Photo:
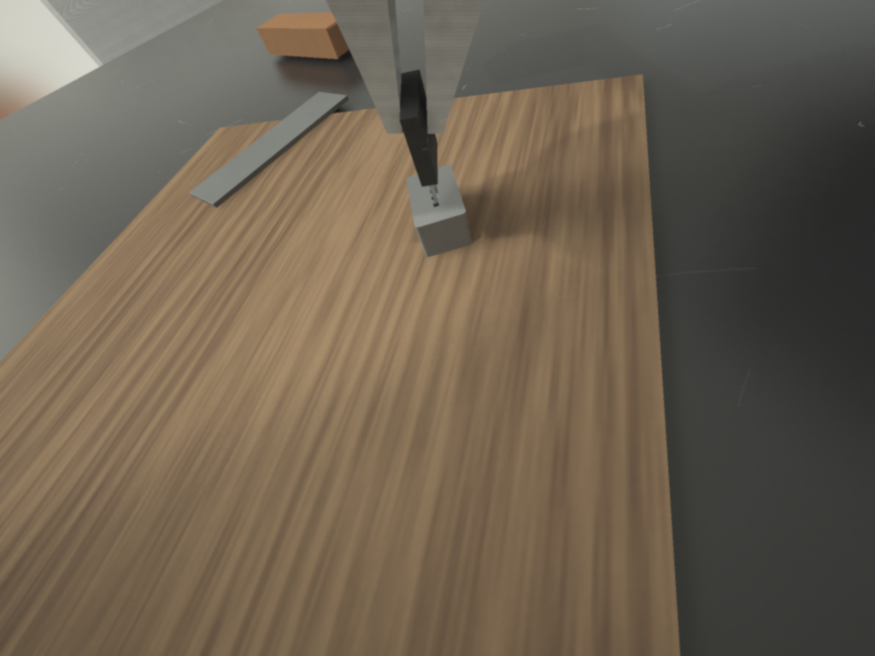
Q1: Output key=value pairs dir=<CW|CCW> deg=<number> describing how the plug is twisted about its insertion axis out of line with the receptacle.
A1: dir=CW deg=11
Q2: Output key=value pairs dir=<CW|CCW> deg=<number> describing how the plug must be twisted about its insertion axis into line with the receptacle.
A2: dir=CCW deg=11
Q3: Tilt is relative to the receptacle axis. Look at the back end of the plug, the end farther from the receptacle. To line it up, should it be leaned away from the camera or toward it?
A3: Away
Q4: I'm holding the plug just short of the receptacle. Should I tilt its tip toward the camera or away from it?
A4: Toward the camera.
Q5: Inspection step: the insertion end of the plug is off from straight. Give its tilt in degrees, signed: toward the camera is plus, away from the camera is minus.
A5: -12°
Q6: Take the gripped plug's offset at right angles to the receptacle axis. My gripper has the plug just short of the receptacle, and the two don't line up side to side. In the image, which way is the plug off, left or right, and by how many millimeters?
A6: Right, 1.3 mm
